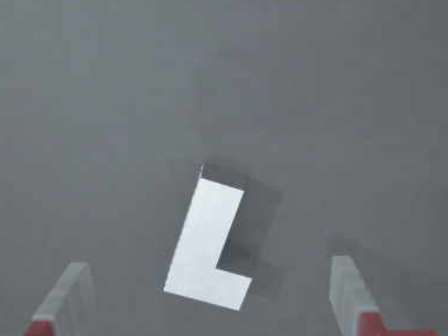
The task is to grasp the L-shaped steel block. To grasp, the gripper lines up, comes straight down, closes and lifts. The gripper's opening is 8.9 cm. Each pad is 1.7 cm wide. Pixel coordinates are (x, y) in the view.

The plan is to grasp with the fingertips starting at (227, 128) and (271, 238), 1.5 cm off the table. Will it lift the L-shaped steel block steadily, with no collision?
No
